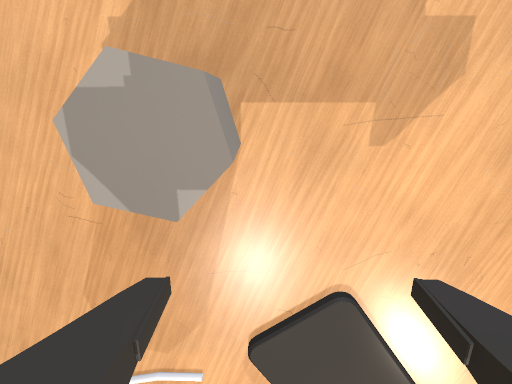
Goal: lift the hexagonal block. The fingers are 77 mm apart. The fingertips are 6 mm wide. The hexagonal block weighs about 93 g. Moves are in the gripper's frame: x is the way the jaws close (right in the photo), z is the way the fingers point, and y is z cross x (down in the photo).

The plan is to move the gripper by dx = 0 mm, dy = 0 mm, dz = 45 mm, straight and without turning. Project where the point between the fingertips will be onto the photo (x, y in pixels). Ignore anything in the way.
(281, 227)

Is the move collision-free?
Yes.

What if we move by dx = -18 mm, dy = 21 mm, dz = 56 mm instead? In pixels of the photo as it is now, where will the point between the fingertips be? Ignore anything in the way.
(243, 255)

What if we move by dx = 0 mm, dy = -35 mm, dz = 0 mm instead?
(294, 178)
